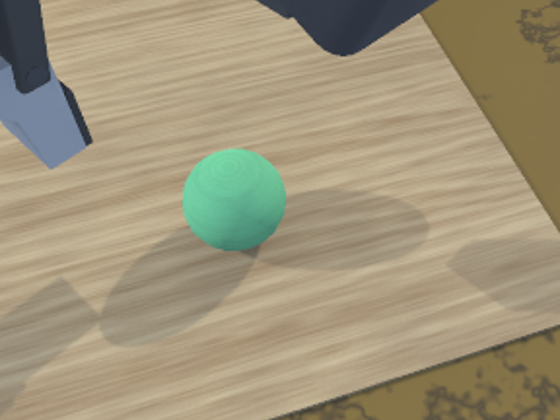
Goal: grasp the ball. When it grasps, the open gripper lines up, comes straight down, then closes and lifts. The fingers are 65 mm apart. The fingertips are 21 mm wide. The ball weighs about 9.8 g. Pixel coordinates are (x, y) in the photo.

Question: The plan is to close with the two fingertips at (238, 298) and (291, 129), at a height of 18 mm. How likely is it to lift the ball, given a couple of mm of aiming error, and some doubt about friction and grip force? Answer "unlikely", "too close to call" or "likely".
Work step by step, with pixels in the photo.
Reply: Way in: clear.
The fingers overlap it by 13 mm from their tips.
Width at the pads: 30 mm
Once gripped, the pads press on it about 15° from head-on.
Weight: about 9.8 g
Center of mass: (234, 199), 8 mm horizontally from the middle of where it's gripped
The pads can hold that.
Answer: likely
